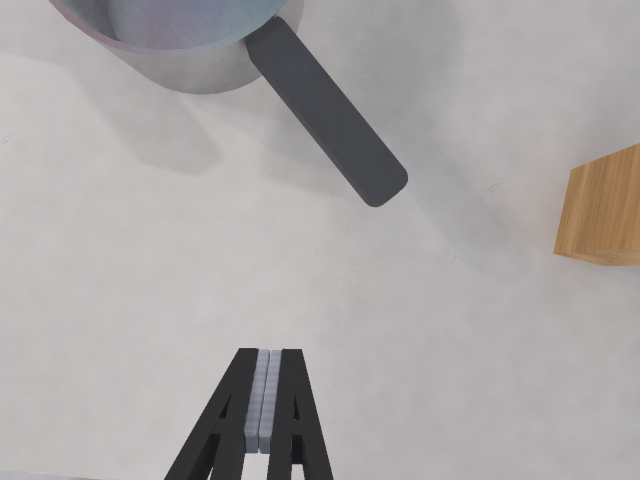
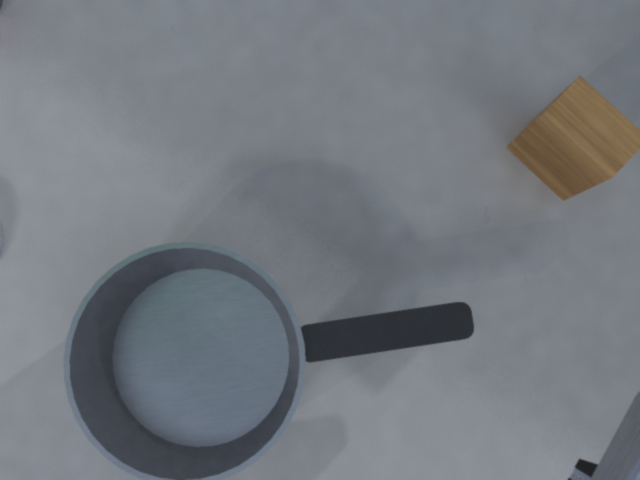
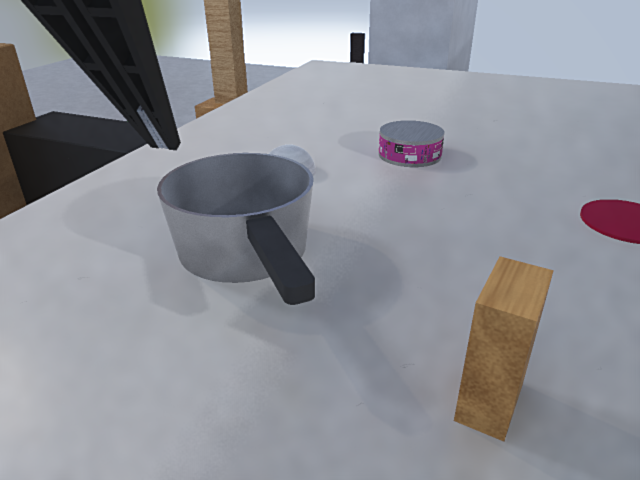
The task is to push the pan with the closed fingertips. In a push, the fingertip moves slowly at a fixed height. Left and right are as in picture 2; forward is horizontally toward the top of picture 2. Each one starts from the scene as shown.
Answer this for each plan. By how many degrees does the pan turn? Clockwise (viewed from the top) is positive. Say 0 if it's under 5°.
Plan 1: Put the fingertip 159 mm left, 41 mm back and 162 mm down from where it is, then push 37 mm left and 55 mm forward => 15
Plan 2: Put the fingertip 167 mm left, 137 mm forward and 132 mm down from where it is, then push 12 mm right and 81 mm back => 31
